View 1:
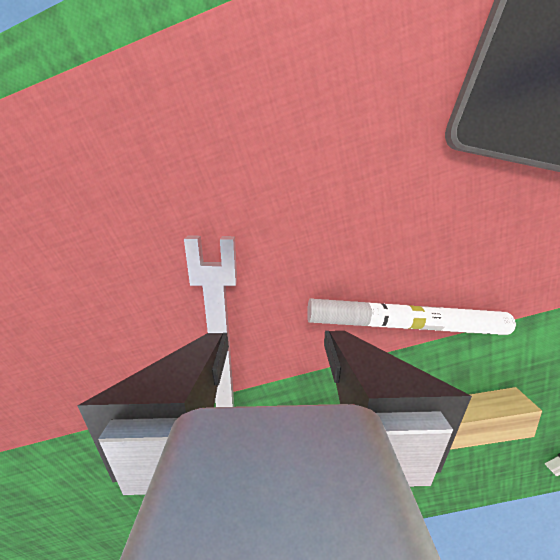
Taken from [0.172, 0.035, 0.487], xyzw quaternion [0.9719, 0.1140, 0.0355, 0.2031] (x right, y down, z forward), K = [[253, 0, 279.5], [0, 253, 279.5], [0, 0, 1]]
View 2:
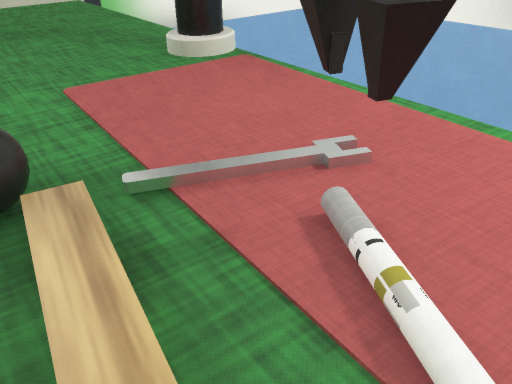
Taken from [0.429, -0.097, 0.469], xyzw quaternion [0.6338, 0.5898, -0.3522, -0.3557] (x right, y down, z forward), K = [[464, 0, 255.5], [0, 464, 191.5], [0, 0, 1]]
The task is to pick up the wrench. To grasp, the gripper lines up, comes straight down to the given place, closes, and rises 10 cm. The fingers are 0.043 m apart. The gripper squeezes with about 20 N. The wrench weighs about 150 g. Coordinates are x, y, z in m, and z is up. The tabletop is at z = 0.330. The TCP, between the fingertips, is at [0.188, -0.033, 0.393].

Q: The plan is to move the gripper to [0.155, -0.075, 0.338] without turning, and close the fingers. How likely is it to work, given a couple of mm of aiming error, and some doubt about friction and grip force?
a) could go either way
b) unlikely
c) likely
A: a

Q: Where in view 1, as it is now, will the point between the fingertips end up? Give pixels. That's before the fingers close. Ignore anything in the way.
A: [214, 330]
